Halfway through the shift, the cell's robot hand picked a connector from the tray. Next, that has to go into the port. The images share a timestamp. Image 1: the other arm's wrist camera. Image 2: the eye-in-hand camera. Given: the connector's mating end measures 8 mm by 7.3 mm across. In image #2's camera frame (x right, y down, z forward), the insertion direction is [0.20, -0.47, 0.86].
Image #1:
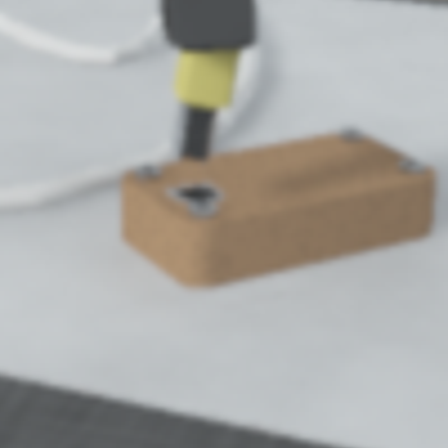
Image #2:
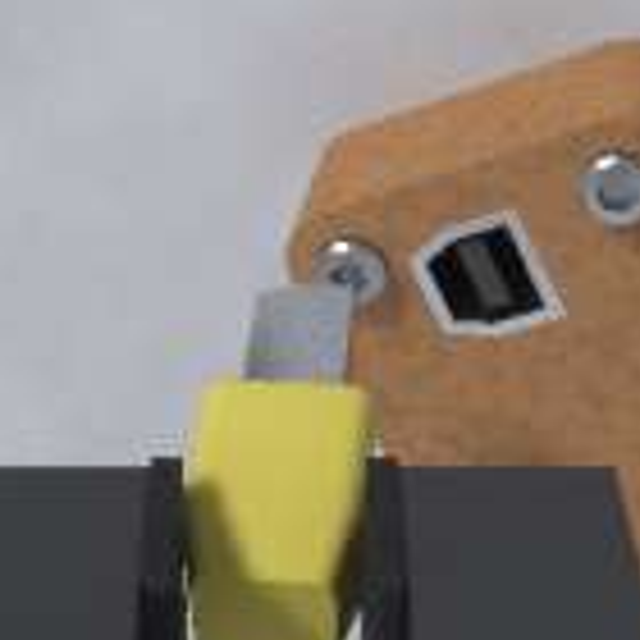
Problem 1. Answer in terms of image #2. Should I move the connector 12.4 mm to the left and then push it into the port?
No. That move goes the wrong way. Tilt the connector's tail end 7 degrees to the left and 8 degrees nearer to the camera, pivoting on its tip. Turn it 26 degrees anticlockwise, as seen from its tail end. Shift the connector 12.4 mm to the right. Then slide it straight in.

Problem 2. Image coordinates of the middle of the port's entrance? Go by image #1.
[197, 194]

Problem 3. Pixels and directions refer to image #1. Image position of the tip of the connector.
[190, 156]

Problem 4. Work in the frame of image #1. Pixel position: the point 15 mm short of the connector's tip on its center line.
[204, 85]

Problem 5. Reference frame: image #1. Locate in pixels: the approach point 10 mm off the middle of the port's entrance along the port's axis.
[199, 150]

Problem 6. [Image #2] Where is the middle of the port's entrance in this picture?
[482, 279]

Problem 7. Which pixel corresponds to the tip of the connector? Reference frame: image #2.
[306, 321]

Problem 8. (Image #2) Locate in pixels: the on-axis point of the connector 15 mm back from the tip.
[286, 465]

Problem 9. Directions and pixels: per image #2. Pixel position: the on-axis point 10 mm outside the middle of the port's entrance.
[468, 347]

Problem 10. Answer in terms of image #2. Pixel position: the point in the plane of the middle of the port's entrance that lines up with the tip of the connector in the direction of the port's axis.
[336, 233]

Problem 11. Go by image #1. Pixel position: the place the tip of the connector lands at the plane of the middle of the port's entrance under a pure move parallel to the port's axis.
[188, 216]
